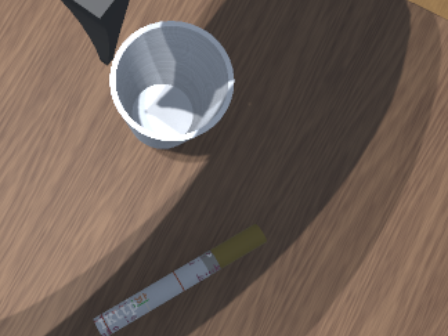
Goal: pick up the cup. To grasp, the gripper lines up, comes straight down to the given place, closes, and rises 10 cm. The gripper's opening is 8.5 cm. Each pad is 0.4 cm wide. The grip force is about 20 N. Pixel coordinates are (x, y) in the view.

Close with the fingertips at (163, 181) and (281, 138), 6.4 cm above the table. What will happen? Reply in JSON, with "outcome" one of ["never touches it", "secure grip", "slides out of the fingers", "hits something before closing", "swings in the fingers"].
{"outcome": "never touches it"}
